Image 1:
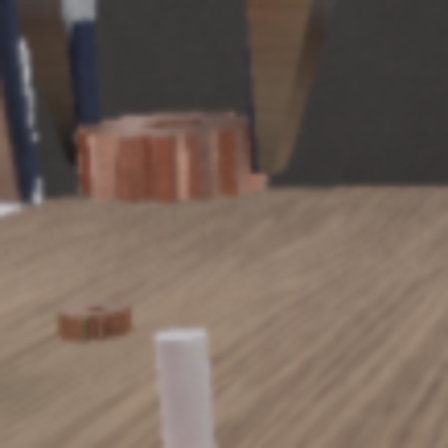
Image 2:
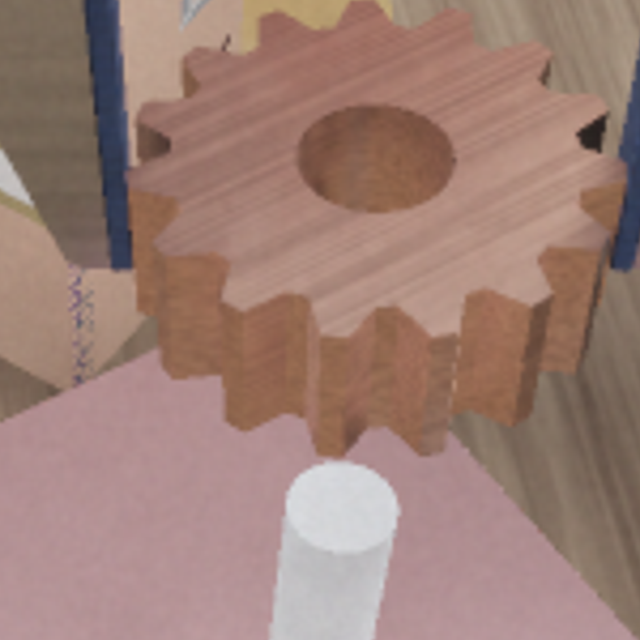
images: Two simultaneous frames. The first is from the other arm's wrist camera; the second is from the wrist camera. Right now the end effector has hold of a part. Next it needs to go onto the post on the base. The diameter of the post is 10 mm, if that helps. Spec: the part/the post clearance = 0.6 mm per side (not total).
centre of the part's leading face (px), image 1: (174, 186)
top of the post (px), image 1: (180, 334)
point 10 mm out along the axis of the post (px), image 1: (176, 283)
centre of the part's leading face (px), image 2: (367, 283)
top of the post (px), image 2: (342, 507)
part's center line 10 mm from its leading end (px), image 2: (374, 177)
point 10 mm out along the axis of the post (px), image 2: (354, 434)
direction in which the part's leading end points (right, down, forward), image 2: [0.00, 0.52, 0.85]
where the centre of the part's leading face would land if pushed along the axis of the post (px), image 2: (332, 510)
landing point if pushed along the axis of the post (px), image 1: (185, 334)

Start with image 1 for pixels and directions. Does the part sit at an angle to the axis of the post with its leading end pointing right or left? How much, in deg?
1.7° left

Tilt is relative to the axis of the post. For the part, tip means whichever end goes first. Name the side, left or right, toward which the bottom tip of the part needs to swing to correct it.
right

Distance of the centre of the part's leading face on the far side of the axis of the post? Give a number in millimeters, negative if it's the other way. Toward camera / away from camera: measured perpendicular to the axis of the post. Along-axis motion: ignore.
0

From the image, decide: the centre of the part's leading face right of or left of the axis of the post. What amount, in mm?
1 mm right

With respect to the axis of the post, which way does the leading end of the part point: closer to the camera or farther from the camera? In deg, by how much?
4.1° farther

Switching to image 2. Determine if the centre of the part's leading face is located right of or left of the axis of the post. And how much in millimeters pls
1 mm left

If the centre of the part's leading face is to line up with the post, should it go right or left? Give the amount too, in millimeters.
1 mm right
